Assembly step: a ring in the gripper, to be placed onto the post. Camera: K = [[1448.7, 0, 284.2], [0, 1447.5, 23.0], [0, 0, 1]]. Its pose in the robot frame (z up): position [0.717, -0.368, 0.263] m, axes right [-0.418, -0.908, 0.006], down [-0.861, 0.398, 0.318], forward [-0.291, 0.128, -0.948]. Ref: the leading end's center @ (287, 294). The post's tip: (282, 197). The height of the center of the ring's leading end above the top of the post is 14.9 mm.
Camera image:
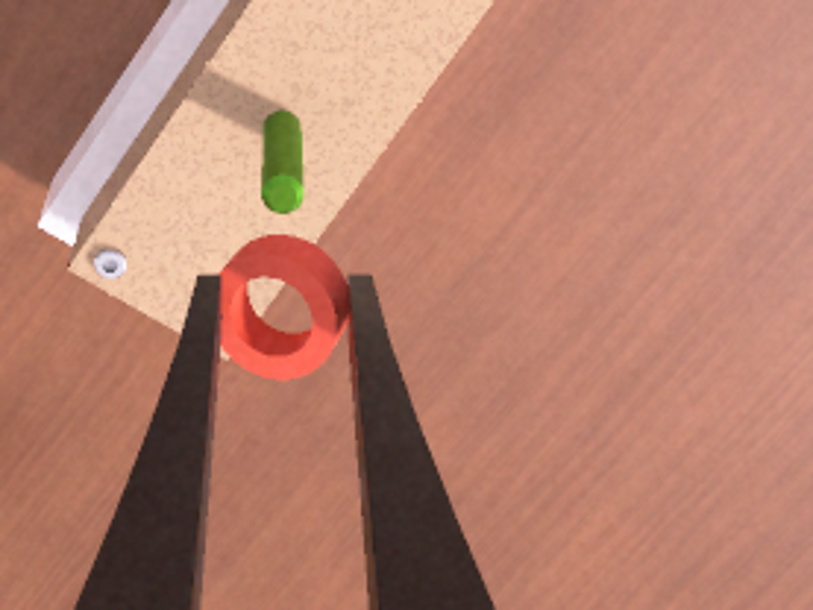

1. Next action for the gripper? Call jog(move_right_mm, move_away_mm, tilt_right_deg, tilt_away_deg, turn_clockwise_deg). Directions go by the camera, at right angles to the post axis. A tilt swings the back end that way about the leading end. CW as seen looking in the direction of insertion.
jog(-0.4, -7.8, 18, 3, 0)
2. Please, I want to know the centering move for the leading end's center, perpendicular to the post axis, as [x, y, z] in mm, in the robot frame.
[7.3, -2.8, 0.0]
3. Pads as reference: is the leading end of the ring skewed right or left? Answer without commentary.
Right
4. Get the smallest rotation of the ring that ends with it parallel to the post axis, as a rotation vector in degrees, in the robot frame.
[16, -10, 0]
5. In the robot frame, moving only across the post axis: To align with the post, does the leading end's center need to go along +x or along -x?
+x
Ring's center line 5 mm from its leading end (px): (276, 310)
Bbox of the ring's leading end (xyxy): [225, 233, 350, 354]
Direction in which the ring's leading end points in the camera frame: [0.31, -0.26, 0.92]
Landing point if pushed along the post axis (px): (286, 245)
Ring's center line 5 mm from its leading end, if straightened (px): (287, 313)
